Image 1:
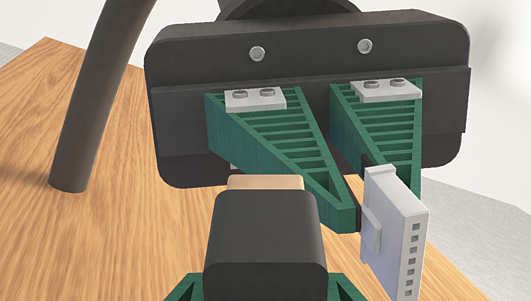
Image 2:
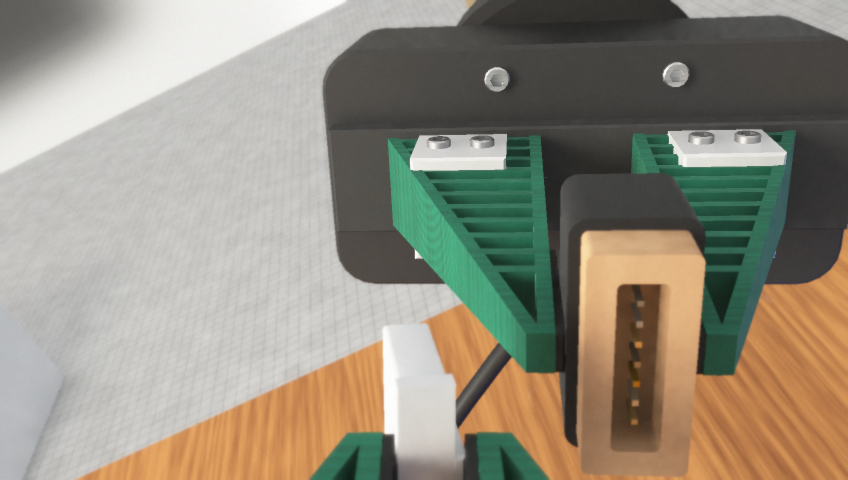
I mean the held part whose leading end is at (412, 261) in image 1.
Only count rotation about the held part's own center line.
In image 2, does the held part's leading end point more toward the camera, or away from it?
away
